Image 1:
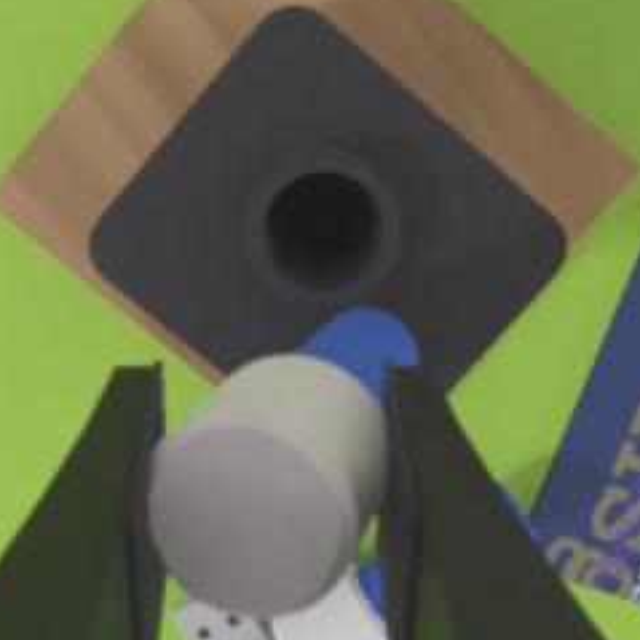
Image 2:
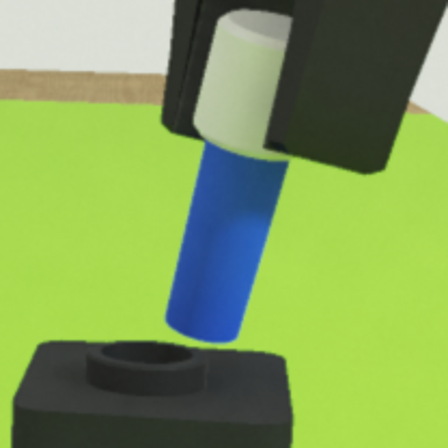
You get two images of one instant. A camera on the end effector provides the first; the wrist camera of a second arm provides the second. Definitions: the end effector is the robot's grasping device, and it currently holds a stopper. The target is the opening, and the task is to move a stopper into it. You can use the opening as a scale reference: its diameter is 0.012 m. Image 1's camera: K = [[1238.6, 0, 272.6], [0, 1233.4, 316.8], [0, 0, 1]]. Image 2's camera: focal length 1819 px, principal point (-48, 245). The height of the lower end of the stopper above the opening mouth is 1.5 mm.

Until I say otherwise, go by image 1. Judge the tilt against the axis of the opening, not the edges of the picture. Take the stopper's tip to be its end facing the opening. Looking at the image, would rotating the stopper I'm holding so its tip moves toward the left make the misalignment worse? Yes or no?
No
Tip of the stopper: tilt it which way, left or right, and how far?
15° to the left
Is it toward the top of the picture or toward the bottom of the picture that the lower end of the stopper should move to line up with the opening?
Up
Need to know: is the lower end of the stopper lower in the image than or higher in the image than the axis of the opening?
Lower
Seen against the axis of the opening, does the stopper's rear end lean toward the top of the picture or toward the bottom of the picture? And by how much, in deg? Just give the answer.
1° down
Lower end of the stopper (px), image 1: (366, 358)
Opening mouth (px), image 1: (324, 232)
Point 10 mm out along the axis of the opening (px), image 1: (328, 248)
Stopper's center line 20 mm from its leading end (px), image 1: (319, 419)
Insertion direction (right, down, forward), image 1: [0.00, -0.21, 0.98]
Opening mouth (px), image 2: (146, 352)
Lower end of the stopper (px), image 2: (201, 326)
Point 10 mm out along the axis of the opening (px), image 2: (150, 277)
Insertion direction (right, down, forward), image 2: [-0.03, 0.98, 0.17]
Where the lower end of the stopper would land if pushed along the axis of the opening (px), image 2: (200, 337)
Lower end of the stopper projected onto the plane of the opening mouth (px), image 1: (365, 354)
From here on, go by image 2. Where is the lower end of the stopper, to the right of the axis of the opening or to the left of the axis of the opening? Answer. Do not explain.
Right
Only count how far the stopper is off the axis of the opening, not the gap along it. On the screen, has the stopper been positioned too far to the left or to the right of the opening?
It has been positioned too far to the right.
